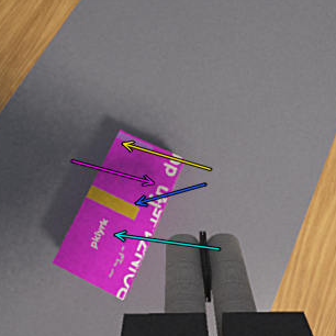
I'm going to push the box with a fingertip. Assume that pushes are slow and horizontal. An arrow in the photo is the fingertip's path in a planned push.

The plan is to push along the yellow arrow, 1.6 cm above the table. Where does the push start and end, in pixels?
From (210, 169) to (123, 143)

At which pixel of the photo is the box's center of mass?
(124, 209)

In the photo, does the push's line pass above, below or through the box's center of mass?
Above it

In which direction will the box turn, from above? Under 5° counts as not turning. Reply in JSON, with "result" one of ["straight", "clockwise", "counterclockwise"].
{"result": "counterclockwise"}
